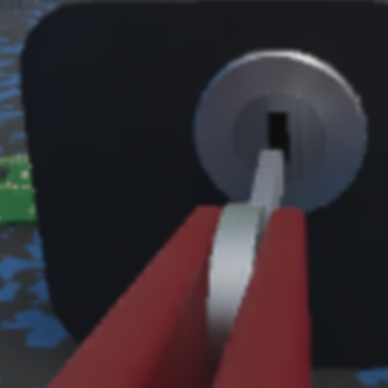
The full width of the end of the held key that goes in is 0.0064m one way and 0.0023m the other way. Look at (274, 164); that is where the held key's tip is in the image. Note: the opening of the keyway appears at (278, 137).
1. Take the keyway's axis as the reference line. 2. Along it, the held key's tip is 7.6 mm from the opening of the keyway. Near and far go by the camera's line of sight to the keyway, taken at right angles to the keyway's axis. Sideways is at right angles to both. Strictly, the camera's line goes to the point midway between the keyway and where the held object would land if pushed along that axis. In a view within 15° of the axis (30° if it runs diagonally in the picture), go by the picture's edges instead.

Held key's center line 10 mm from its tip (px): (267, 202)
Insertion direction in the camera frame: [0.03, -0.30, 0.95]
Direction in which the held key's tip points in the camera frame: [-0.02, -0.38, 0.93]
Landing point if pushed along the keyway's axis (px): (281, 144)
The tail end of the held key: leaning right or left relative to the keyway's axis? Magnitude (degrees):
4° right
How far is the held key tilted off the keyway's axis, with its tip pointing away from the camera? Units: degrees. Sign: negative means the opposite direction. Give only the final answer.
-3
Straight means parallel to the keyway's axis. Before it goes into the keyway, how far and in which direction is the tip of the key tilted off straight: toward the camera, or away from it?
3° toward the camera
